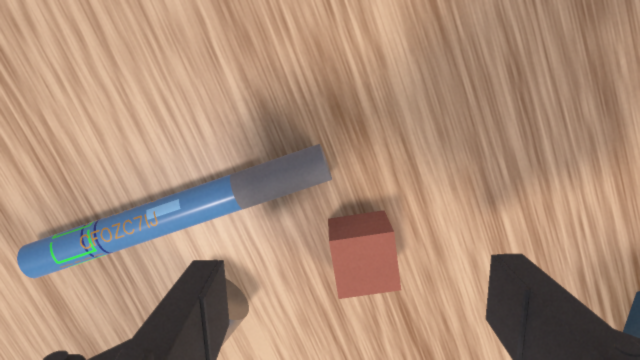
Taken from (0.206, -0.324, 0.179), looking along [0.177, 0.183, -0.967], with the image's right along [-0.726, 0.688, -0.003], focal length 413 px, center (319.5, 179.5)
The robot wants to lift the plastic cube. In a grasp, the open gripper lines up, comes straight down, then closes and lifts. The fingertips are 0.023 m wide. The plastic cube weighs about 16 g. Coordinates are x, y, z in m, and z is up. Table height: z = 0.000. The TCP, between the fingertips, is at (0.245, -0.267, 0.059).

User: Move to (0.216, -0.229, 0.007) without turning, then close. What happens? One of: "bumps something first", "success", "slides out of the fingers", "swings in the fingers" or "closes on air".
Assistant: bumps something first

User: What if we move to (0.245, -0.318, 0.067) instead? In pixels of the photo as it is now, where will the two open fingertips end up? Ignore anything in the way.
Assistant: (88, 189) and (387, 182)

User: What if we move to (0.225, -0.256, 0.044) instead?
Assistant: (296, 255) and (534, 250)
